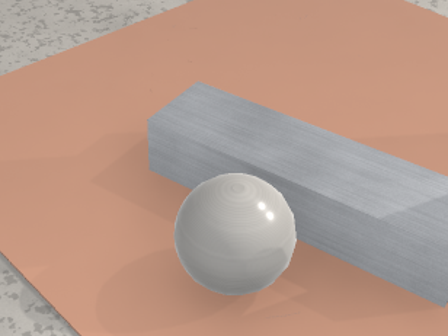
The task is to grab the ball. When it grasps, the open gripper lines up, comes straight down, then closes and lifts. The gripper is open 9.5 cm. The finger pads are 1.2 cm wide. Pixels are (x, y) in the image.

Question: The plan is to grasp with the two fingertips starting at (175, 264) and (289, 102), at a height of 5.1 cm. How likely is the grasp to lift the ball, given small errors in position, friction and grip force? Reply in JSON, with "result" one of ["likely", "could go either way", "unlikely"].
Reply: {"result": "unlikely"}
